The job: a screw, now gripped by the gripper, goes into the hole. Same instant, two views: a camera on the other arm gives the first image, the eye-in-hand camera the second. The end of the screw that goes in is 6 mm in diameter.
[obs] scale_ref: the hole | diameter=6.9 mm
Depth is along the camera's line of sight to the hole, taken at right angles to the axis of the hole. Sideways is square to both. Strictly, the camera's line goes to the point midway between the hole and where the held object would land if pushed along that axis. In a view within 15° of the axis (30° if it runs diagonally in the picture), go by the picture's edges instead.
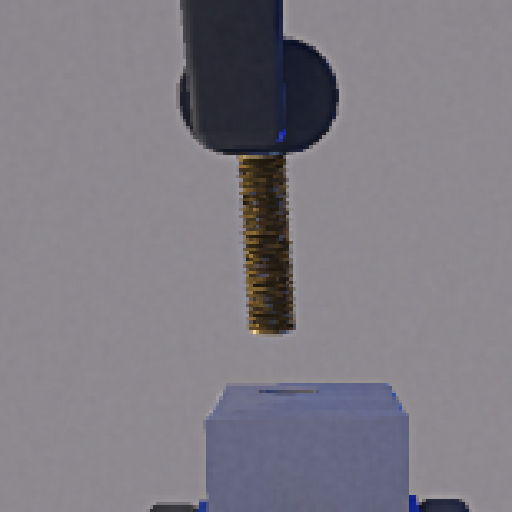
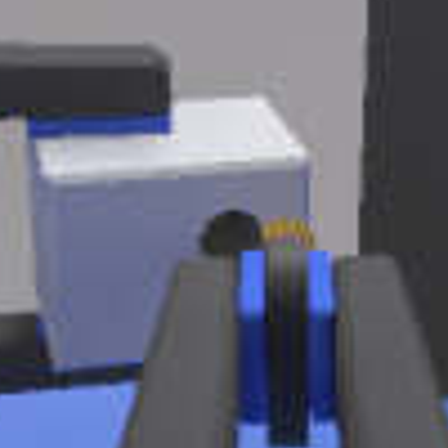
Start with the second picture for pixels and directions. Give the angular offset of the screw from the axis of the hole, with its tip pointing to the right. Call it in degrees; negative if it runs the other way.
9.7
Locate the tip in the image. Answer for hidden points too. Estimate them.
[285, 244]
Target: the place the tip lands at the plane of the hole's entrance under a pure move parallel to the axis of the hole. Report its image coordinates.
[271, 221]
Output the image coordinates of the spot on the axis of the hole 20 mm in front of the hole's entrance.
[272, 312]
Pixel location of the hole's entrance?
[233, 242]
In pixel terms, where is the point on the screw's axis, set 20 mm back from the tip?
[286, 312]
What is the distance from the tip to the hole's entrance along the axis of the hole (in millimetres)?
7.1 mm
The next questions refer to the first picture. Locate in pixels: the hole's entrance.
[288, 390]
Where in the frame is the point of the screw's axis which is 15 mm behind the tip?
[264, 207]
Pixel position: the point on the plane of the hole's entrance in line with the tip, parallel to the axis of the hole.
[273, 387]
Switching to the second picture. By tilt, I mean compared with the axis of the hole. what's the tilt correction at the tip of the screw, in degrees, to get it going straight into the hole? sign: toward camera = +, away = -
+7.4°
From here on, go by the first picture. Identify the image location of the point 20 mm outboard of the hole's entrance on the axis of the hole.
[285, 221]
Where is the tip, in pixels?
[271, 329]
